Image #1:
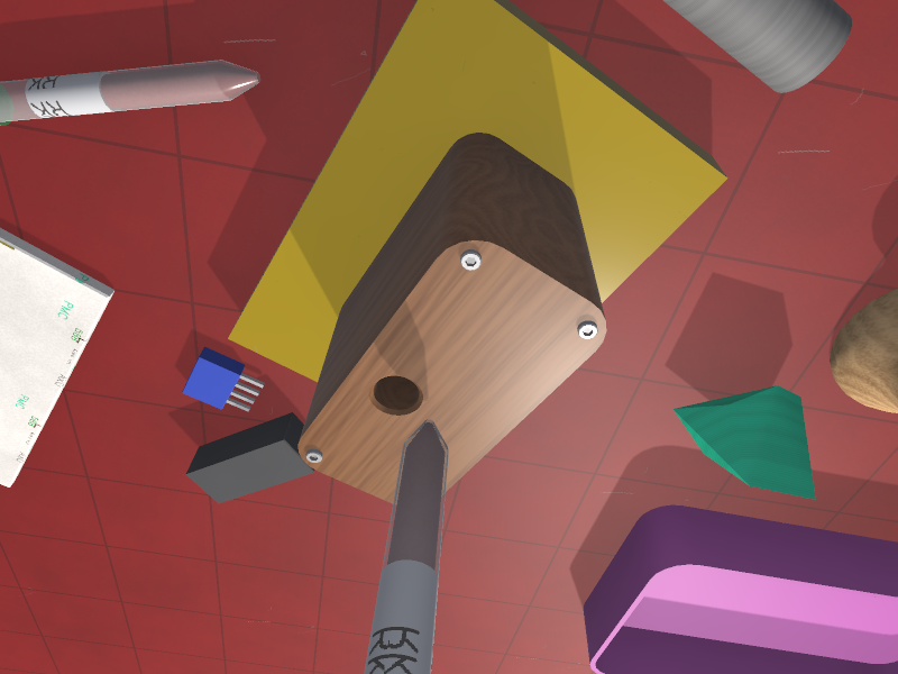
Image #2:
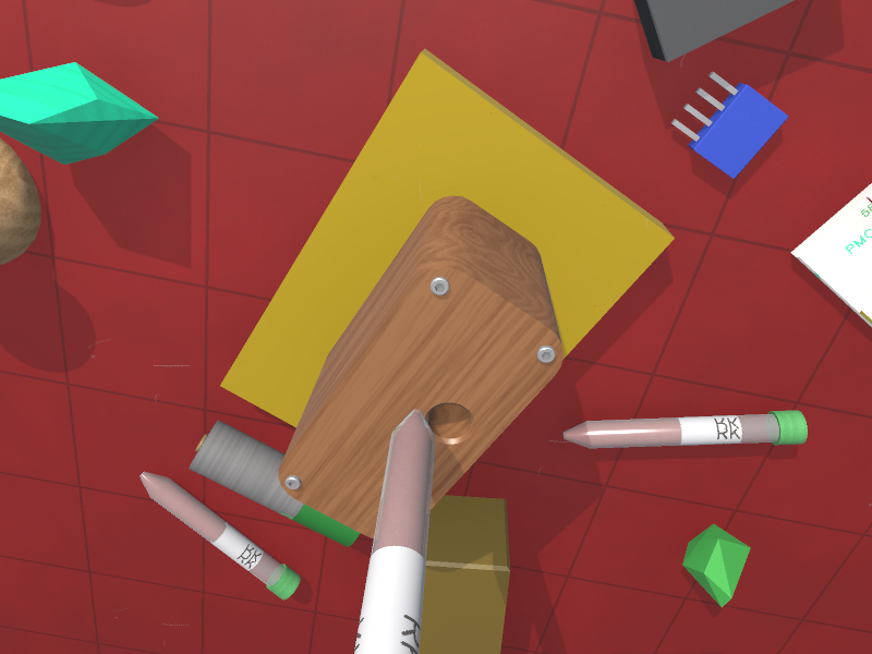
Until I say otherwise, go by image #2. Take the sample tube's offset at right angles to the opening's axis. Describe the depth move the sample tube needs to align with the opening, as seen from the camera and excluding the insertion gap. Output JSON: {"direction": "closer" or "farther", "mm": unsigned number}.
{"direction": "farther", "mm": 4.5}

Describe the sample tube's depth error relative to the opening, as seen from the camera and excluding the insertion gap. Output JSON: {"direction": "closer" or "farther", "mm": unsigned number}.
{"direction": "closer", "mm": 4.5}

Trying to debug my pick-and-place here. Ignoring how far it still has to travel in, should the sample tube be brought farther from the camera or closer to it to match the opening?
Farther

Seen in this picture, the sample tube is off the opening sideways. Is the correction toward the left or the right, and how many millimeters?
Toward the right, 8.2 mm

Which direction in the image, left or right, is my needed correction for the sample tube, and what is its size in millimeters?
Right, 8.2 mm

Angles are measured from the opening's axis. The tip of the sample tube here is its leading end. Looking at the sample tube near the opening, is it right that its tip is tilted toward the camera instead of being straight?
Yes
